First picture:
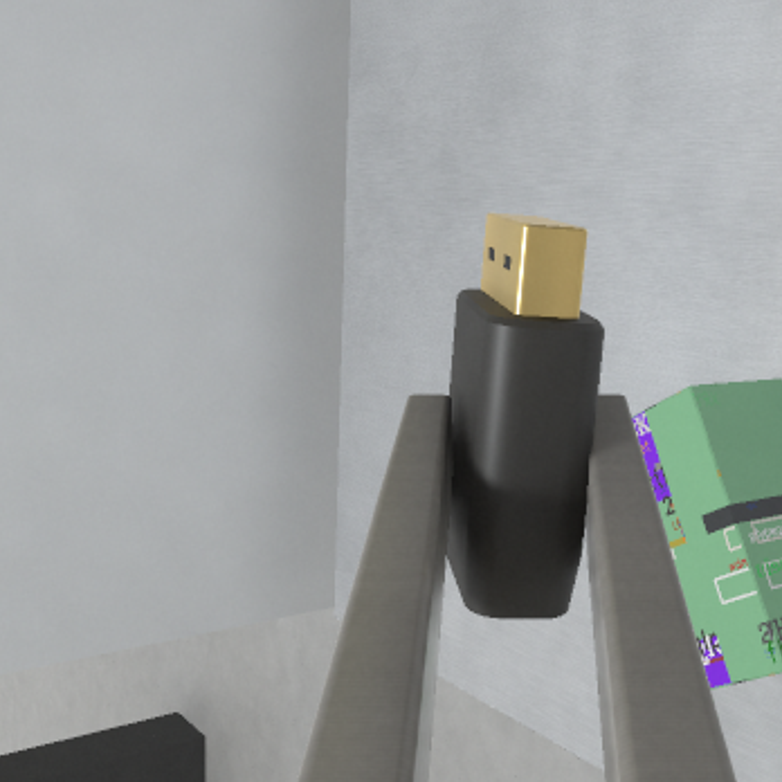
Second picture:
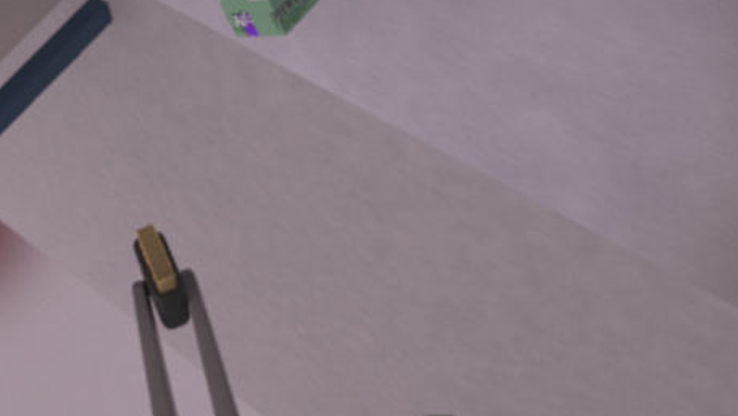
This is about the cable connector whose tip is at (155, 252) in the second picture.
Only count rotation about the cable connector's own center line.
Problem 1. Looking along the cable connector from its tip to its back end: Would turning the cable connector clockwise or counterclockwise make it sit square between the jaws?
Clockwise
